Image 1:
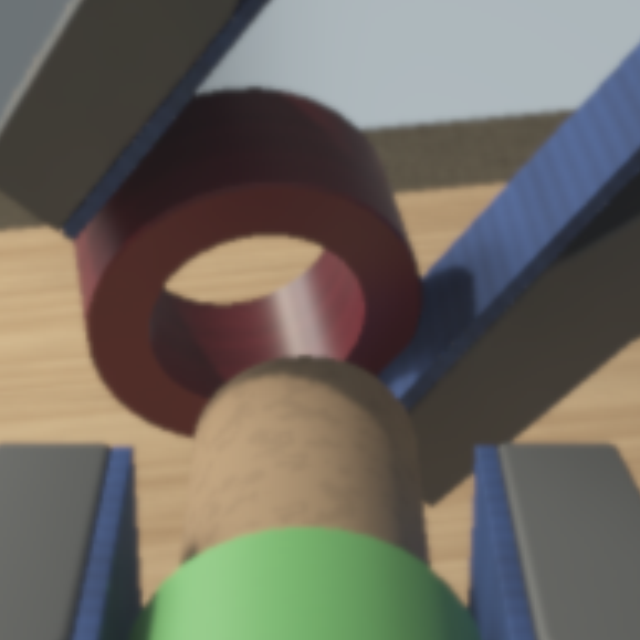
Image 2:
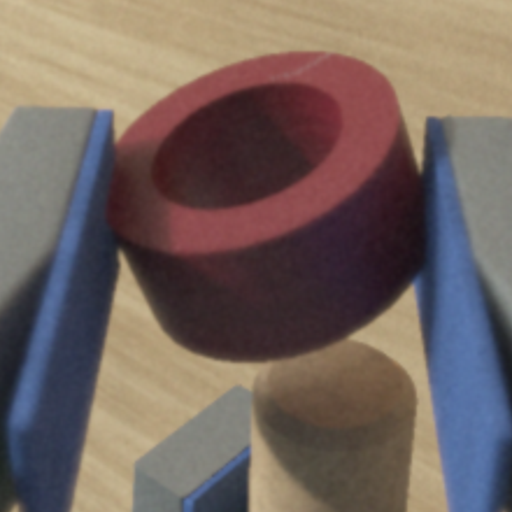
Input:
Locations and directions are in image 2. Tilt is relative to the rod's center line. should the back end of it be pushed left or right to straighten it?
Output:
right
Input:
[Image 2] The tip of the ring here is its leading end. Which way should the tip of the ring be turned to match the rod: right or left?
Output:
Left
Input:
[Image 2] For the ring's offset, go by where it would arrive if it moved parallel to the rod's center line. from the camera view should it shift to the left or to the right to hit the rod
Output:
to the right
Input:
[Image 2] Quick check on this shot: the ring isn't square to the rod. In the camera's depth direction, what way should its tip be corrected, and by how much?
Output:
Toward the camera, 7°
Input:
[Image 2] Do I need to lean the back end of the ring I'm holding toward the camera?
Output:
No.
